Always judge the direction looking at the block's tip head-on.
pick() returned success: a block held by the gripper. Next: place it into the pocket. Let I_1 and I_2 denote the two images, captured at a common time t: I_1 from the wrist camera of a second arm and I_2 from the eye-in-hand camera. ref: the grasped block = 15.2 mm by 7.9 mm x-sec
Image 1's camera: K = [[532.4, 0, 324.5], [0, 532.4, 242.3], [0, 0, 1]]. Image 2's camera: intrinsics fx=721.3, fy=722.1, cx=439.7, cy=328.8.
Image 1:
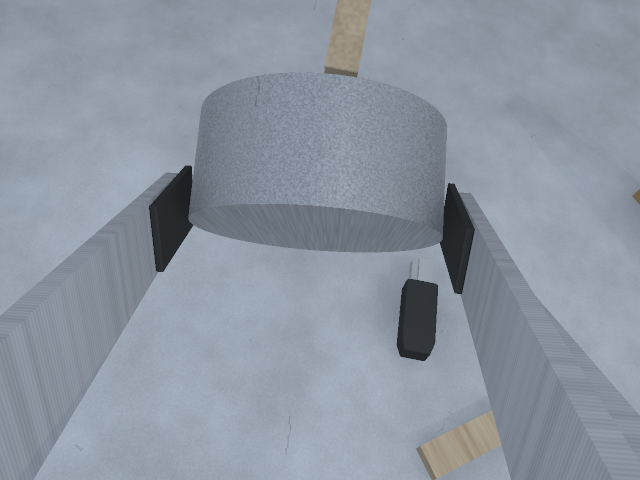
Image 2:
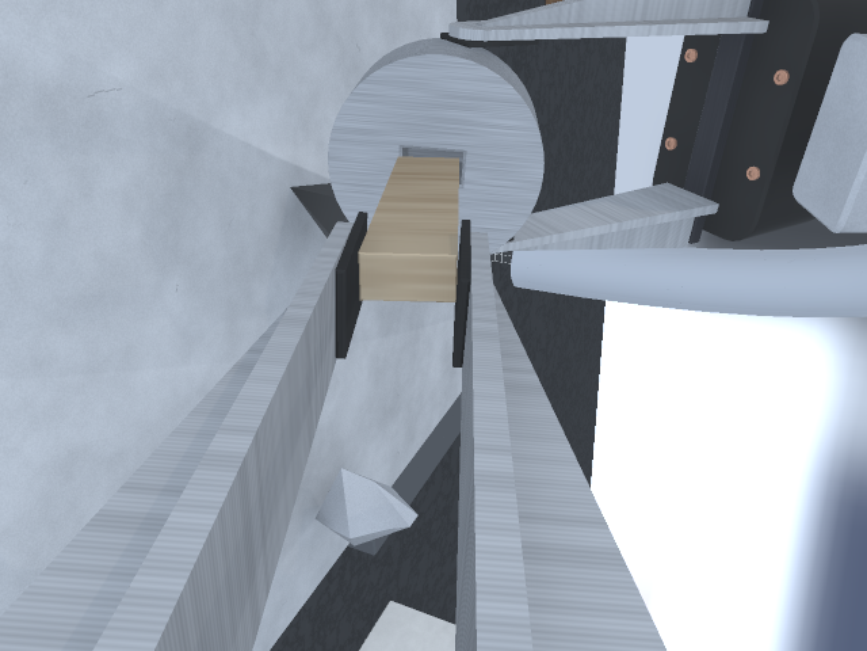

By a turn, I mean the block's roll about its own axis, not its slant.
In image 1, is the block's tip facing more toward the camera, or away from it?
toward
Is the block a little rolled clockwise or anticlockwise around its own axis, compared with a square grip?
clockwise
